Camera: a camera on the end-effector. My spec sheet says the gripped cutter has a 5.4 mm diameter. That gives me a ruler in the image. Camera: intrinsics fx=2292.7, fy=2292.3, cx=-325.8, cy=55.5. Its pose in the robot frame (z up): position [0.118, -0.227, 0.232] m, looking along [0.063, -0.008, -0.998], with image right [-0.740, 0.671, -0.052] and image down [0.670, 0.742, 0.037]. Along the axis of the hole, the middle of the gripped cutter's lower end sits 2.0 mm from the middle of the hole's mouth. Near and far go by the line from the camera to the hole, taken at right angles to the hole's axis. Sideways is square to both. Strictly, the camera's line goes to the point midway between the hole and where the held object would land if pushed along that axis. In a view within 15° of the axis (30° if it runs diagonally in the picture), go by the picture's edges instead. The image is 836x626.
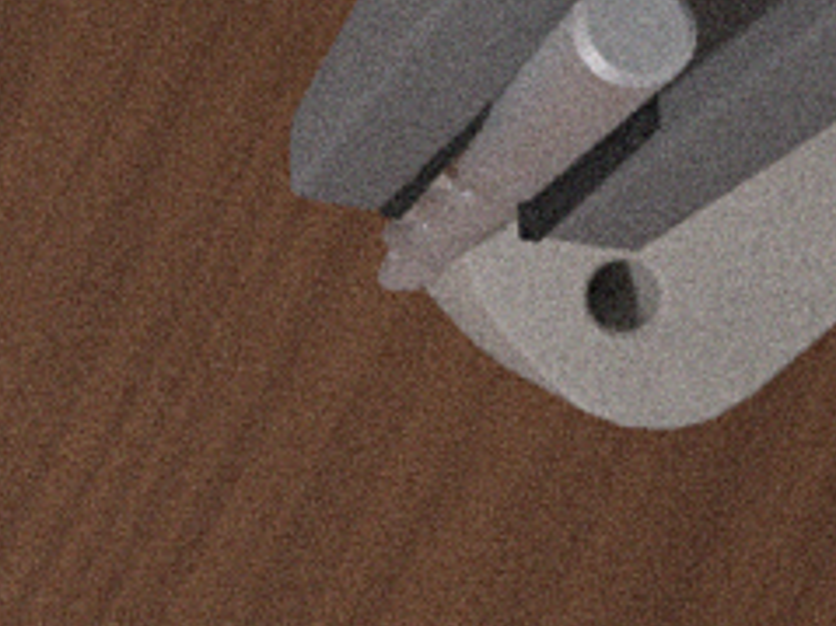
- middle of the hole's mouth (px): [625, 296]
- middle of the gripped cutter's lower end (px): [403, 259]
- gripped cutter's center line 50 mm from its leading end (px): [533, 130]
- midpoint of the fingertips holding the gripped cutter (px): [457, 191]
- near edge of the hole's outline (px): [591, 282]
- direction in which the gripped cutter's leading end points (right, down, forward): [0.16, 0.23, 0.96]
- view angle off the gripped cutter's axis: 12°
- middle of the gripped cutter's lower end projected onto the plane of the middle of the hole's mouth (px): [397, 256]
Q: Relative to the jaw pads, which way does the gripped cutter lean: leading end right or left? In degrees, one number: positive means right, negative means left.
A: 11
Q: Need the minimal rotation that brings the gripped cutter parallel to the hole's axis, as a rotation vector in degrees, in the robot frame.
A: [-16, 6, 0]
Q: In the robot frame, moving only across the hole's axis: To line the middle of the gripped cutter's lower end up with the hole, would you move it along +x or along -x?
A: -x
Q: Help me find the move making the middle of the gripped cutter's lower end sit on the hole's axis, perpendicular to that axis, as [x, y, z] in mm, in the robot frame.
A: [-10.9, 14.0, 0.0]
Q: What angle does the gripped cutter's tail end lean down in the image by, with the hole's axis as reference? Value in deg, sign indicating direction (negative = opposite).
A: -12
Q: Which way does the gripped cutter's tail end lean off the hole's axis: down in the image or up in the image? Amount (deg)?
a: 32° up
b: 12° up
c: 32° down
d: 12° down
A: b
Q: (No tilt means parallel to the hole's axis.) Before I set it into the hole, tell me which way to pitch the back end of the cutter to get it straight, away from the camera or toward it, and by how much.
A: Away from the camera by 12°
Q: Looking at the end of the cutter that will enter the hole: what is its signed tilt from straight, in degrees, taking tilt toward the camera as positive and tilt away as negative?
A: -12°
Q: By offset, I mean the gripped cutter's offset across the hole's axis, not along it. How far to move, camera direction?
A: 17.3 mm away from the camera.
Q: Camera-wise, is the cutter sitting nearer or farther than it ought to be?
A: nearer
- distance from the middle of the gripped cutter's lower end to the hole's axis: 0.0177 m
